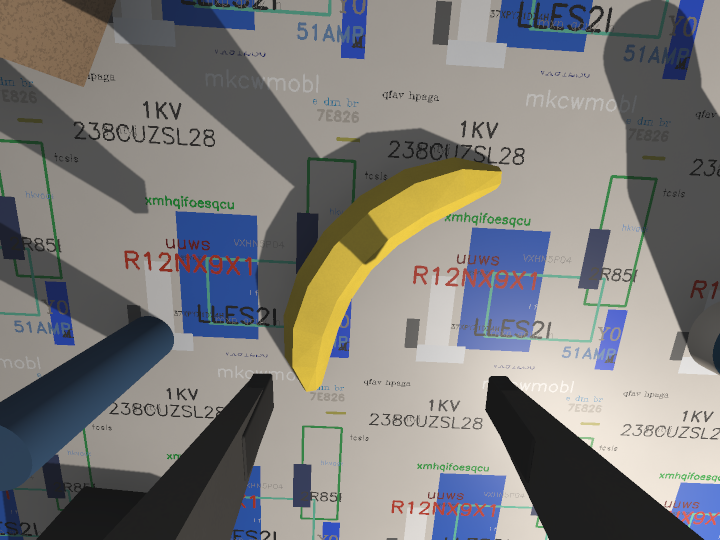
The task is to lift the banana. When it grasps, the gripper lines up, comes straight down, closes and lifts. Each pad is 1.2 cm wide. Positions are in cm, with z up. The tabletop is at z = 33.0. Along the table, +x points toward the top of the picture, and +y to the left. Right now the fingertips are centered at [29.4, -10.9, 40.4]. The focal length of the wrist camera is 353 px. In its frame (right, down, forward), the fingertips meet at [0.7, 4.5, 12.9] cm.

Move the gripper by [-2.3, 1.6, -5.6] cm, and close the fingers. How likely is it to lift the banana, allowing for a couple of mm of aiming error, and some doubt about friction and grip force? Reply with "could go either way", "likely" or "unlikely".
could go either way

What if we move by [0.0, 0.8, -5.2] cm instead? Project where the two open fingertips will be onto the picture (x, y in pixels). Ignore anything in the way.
[281, 332] and [434, 334]

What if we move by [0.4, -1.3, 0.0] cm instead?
[309, 380] and [523, 383]
